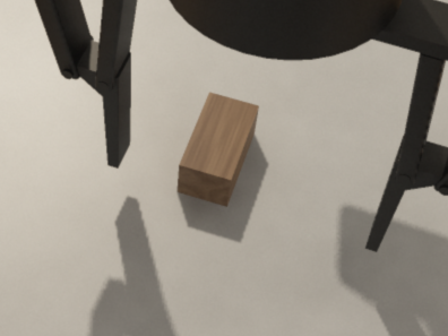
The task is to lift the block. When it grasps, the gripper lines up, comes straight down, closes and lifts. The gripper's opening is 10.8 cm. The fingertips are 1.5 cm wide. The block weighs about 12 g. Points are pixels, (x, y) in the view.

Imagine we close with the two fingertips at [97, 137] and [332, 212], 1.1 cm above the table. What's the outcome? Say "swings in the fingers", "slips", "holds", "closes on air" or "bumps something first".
holds
